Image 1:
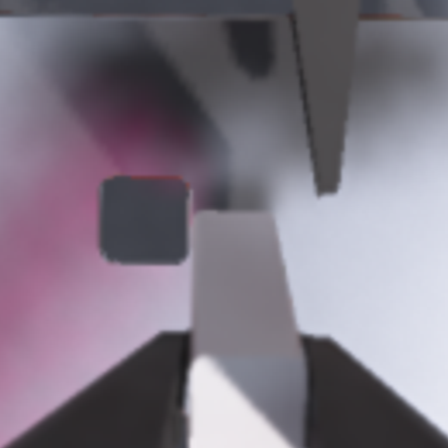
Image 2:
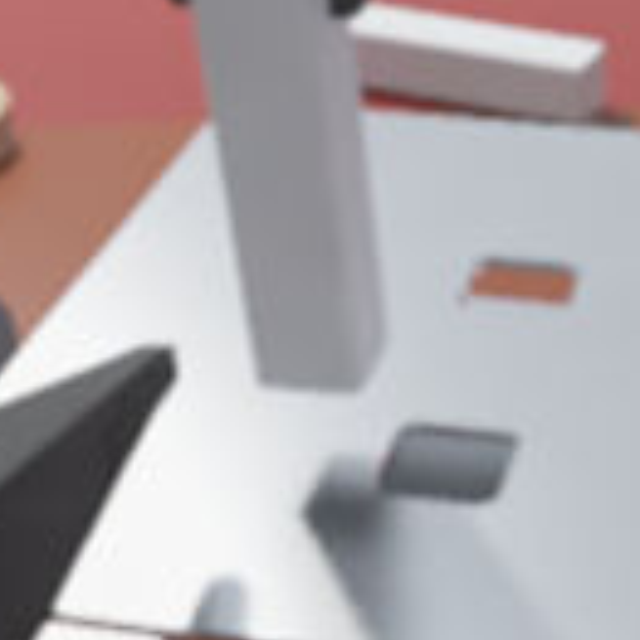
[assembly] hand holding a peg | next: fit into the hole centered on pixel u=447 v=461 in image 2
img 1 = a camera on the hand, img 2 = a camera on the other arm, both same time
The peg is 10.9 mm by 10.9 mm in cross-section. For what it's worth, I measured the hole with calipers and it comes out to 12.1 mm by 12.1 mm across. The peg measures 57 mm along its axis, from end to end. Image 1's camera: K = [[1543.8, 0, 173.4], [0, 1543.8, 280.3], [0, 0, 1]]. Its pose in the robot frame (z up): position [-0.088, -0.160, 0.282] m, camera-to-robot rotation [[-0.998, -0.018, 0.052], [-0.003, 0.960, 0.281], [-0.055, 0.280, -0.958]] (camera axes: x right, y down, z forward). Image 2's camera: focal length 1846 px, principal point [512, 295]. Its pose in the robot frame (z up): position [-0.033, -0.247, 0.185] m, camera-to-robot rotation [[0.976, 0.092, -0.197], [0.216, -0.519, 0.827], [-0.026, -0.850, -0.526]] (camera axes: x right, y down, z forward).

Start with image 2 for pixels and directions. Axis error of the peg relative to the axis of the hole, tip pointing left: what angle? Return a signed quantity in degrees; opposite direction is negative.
-2
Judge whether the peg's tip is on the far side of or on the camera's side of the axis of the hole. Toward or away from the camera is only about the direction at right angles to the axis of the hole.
Far side
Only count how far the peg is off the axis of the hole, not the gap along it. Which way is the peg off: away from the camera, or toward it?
away
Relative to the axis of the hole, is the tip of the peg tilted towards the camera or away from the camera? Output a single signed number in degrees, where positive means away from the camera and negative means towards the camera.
-1
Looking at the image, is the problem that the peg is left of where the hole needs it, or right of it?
It's left of it.
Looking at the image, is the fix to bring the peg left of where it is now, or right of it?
The fix is to bring it right.
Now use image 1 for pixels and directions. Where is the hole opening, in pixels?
[144, 220]
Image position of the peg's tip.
[233, 251]
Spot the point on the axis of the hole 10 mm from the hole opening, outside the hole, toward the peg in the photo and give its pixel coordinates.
[138, 239]
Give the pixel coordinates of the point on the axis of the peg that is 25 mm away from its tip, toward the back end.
[238, 308]
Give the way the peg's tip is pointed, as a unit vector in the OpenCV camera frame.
[0.01, -0.28, 0.96]
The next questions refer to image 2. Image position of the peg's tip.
[323, 361]
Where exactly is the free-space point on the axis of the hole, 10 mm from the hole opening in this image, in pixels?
[442, 376]
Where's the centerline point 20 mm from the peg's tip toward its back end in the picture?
[297, 178]
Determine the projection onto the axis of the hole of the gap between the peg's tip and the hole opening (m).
0.009
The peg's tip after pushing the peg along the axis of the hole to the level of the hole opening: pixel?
[330, 437]
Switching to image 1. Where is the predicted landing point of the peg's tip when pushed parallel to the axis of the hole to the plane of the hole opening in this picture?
[234, 234]
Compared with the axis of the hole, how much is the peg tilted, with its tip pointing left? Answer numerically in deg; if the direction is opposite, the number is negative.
2
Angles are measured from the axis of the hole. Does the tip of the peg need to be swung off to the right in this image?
Yes.
